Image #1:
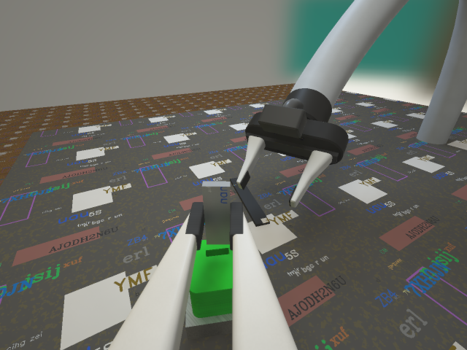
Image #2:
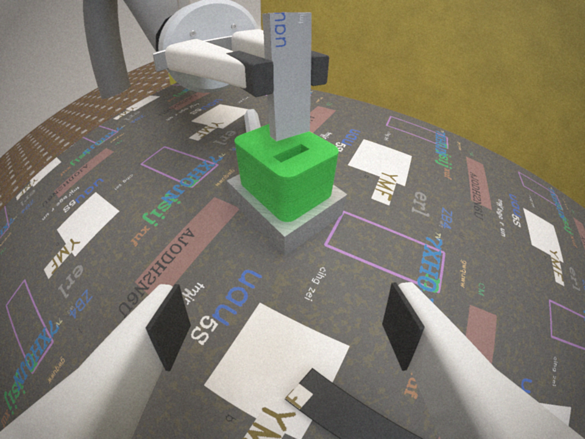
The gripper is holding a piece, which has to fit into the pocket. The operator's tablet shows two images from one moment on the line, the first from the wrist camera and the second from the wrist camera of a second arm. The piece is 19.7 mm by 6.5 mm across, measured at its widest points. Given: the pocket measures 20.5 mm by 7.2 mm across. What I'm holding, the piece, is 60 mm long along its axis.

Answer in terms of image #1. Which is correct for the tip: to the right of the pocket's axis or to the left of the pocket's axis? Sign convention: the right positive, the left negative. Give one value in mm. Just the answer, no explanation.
+1.3
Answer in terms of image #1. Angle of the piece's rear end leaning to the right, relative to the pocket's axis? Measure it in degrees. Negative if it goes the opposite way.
0
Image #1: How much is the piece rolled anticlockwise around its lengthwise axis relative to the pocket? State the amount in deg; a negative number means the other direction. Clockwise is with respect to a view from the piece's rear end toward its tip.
-8
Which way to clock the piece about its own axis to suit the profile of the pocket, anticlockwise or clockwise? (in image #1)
anticlockwise
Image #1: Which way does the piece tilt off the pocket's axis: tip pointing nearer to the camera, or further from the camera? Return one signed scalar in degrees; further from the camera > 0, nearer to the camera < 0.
+3
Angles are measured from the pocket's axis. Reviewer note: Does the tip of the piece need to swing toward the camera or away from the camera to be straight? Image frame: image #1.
The tip needs to swing 3° toward the camera.
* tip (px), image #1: (218, 241)
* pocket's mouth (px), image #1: (217, 252)
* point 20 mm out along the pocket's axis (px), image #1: (216, 235)
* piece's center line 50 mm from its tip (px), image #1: (216, 195)
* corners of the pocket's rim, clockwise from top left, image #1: (205, 250), (228, 247), (229, 254), (206, 256)
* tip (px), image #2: (290, 133)
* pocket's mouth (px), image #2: (291, 152)
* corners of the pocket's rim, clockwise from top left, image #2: (272, 156), (301, 143), (309, 149), (281, 162)
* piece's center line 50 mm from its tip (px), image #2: (287, 34)
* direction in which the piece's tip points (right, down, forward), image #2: [0.02, 0.69, 0.73]
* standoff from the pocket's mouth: 12.4 mm
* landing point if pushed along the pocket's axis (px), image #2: (289, 153)
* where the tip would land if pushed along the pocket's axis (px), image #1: (219, 251)
